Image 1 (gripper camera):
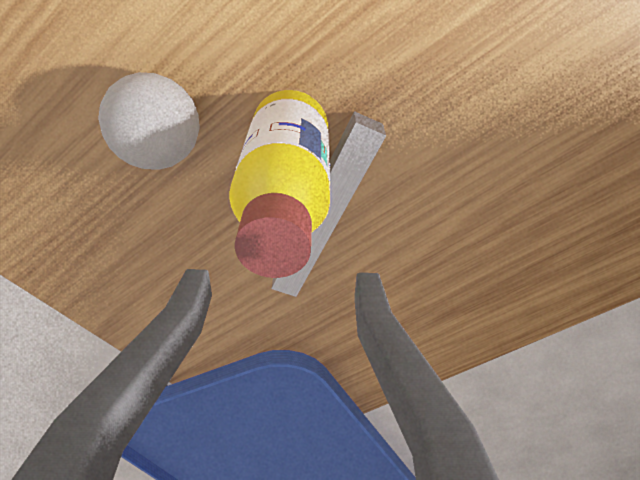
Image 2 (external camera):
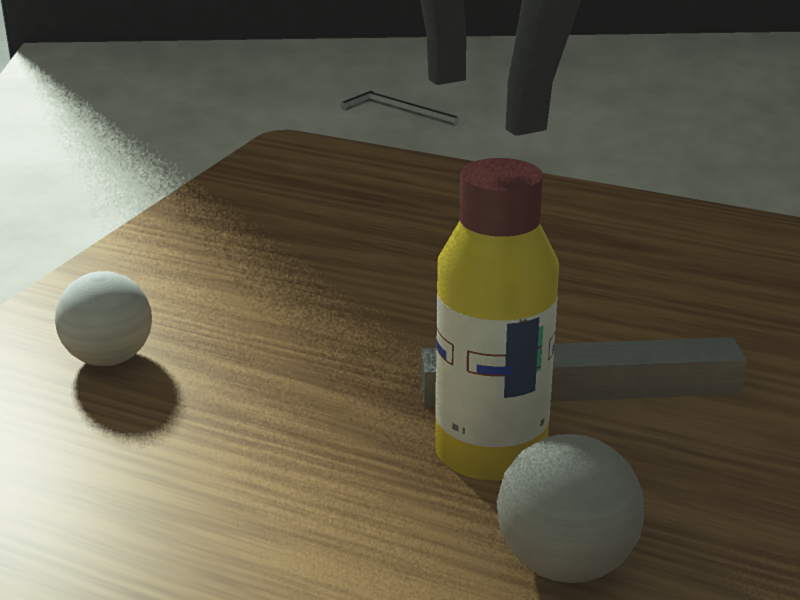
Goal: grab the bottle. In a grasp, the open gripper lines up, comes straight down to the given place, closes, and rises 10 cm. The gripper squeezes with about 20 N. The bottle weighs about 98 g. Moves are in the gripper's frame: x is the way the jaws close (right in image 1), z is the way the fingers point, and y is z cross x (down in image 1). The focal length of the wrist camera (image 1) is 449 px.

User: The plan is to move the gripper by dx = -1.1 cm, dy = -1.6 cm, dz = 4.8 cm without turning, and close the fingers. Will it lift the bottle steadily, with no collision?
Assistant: No
